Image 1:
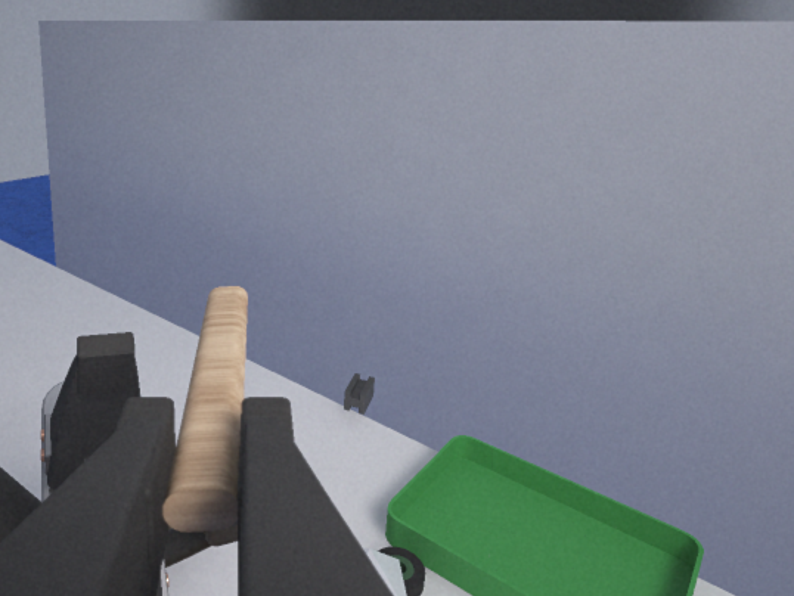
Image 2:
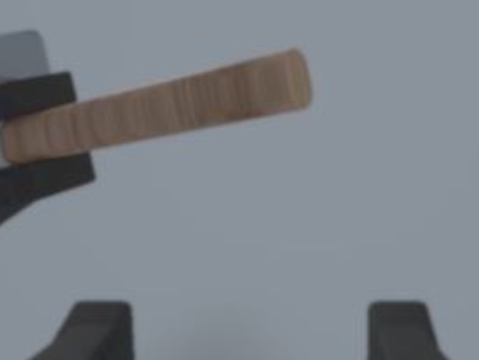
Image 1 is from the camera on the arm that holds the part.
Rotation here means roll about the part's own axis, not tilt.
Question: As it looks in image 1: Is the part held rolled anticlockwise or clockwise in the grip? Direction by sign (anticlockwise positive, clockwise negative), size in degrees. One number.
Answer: 3.8
